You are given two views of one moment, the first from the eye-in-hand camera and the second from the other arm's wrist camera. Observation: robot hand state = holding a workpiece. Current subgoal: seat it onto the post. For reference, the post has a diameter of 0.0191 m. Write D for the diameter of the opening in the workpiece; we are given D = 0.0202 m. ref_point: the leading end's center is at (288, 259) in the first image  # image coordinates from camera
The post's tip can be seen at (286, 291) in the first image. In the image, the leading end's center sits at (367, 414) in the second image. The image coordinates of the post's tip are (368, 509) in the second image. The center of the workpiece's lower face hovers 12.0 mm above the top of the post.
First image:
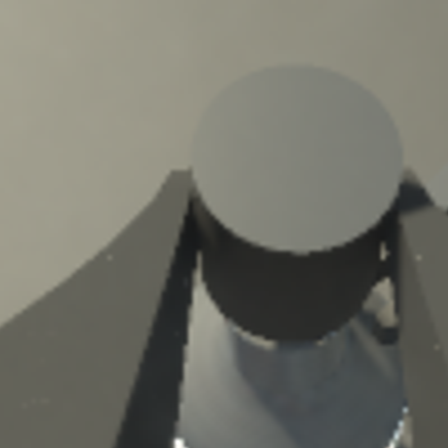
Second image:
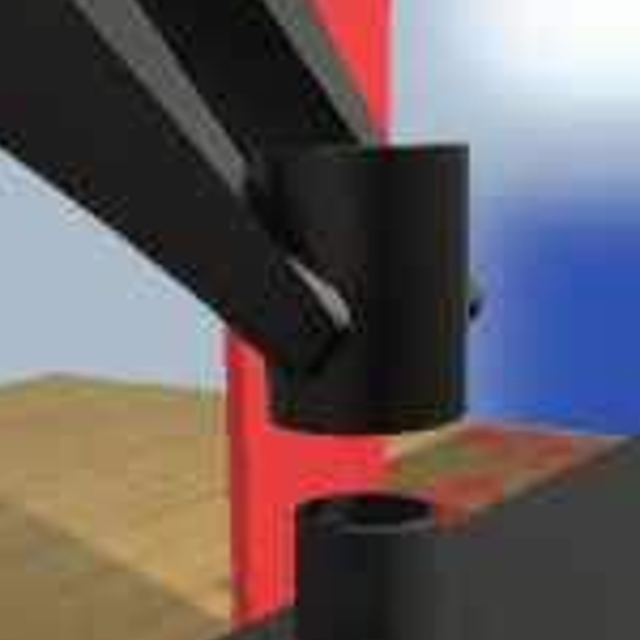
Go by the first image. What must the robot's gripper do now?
It's lined up and straight, so guide it straight on.
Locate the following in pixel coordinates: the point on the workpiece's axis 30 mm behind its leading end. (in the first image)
(296, 157)
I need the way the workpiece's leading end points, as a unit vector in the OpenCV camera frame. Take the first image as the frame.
[-0.02, 0.45, 0.89]
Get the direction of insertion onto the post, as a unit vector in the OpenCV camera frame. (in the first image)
[0.01, 0.47, 0.88]
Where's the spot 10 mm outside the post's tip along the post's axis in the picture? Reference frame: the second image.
(369, 430)
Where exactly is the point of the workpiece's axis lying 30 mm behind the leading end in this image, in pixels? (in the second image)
(361, 153)
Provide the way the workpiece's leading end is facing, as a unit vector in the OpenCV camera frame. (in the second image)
[0.04, 0.93, 0.38]
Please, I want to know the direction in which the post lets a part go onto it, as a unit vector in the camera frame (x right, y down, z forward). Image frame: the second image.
[0.01, 0.93, 0.36]
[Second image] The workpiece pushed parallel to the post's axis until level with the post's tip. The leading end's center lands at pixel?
(366, 509)
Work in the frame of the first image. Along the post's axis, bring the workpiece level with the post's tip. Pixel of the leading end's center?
(287, 292)
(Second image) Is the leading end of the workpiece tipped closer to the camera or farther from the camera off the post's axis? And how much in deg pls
farther, 1°
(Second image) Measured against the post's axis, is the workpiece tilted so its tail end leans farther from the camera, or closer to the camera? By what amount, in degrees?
closer, 1°
